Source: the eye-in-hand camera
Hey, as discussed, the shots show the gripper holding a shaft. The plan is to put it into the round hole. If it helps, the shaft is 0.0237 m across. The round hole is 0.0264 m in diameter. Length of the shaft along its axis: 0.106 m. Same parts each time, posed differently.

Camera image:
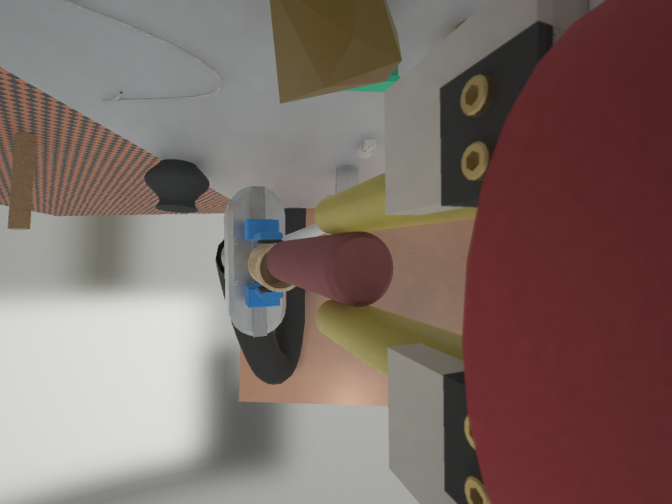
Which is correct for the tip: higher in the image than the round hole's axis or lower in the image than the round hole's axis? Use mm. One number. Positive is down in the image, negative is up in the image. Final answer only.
-5
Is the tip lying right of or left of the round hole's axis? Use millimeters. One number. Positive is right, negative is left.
0
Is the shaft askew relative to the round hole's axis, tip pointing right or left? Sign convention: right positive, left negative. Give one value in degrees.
0
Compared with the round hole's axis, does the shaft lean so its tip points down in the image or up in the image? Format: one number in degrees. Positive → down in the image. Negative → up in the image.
+1
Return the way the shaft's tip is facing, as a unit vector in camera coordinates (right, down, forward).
[-0.36, 0.00, 0.93]
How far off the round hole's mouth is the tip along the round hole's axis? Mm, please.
Hard to tell from nearly end-on: probably 7 to 30 mm. A look from the side would help.

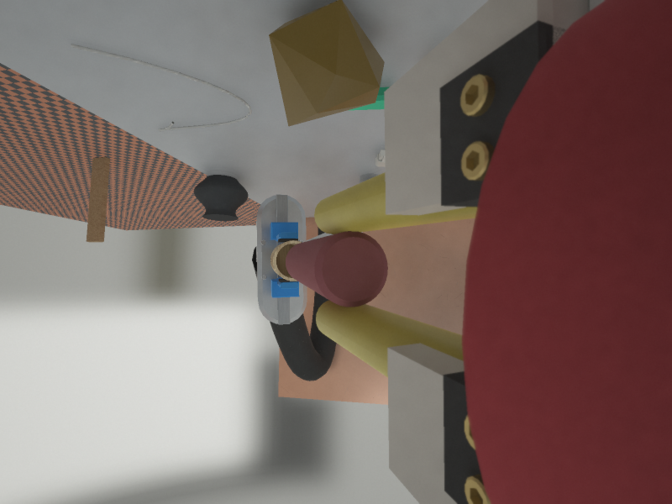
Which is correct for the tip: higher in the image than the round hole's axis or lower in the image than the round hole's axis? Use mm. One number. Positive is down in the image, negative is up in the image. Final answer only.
0
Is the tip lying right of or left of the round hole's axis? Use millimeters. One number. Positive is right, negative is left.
0
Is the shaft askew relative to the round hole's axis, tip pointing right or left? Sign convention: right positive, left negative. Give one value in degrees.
0
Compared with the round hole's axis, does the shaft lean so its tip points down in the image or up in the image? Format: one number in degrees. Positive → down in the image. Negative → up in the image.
0
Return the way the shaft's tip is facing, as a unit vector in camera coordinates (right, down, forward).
[-0.23, 0.01, 0.97]
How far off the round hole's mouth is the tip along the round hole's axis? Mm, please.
Hard to tell from nearly end-on: probably 47 to 75 mm. A look from the side would help.
